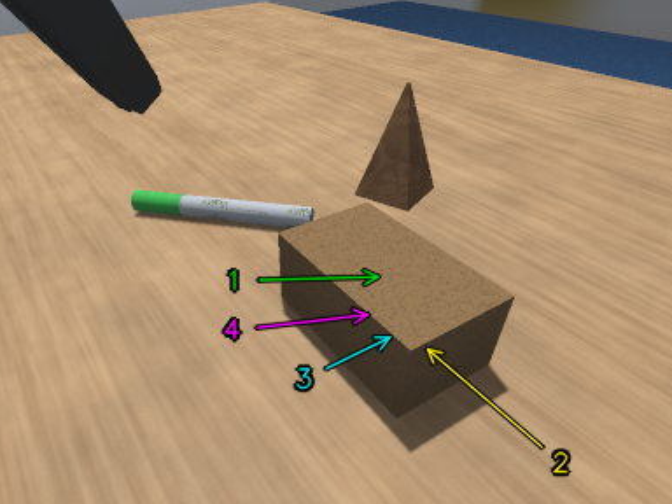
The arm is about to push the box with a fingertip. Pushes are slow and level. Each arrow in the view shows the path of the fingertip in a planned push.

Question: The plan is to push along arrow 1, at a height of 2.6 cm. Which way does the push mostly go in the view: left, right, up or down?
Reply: right

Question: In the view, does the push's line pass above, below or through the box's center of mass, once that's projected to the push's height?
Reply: Above it

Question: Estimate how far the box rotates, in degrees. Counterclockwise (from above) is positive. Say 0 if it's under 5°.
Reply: -23
